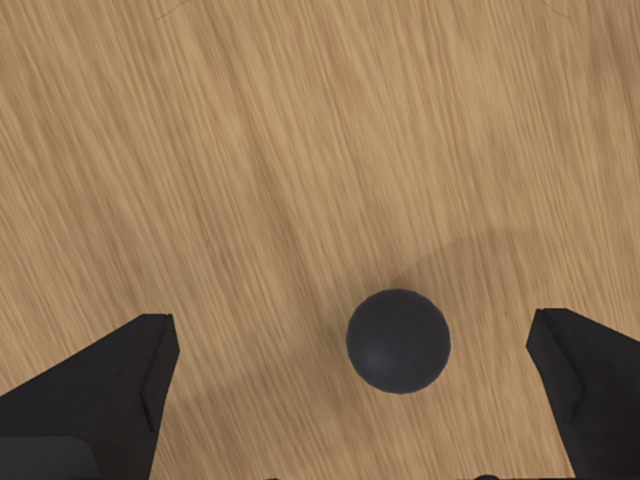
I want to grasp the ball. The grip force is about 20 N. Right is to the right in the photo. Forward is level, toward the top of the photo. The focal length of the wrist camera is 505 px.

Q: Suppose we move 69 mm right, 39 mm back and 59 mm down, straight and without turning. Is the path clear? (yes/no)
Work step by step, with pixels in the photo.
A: Path of the gripper's tip: (354, 329) to (518, 364)
Height above the table: 93 mm to 34 mm
After 87 mm, a finger hits the ball at (381, 374).
Answer: no

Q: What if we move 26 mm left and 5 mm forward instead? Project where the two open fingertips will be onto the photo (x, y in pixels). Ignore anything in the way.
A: (74, 315) and (432, 310)

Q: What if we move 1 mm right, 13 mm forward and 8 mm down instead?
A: (183, 274) and (524, 270)
